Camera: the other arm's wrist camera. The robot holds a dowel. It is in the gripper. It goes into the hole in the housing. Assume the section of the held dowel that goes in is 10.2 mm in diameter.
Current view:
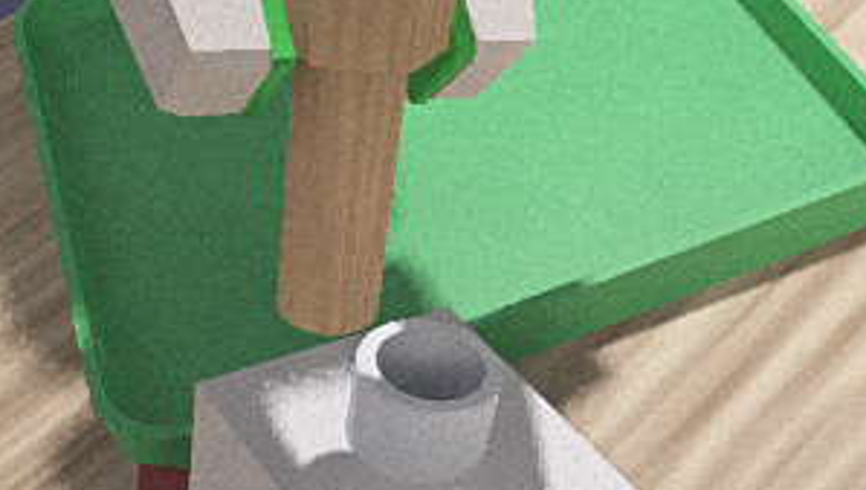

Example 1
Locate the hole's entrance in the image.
(431, 363)
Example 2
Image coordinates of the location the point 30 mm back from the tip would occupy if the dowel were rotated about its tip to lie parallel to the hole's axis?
(365, 40)
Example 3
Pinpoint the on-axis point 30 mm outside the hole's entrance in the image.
(480, 135)
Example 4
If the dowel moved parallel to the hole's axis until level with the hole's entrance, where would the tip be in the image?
(316, 381)
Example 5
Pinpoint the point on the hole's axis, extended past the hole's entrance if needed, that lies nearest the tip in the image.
(446, 291)
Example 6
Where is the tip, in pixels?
(327, 306)
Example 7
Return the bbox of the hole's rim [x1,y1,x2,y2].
[375, 328, 485, 401]
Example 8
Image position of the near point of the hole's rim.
(426, 400)
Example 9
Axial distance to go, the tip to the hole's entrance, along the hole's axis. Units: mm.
10 mm
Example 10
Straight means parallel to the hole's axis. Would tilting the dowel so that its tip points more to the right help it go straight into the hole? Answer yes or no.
no
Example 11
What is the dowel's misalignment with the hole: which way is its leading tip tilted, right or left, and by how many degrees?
Right, 2 degrees
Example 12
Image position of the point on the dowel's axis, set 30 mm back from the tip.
(355, 29)
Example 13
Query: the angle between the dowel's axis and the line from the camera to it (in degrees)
56°
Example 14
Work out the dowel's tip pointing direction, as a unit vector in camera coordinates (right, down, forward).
[-0.21, 0.82, 0.54]
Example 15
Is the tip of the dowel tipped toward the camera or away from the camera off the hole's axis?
Toward
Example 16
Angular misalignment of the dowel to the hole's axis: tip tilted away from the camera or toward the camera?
Toward
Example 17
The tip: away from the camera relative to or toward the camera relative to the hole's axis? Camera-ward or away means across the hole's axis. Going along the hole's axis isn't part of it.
Toward
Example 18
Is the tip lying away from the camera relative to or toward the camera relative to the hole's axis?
Toward
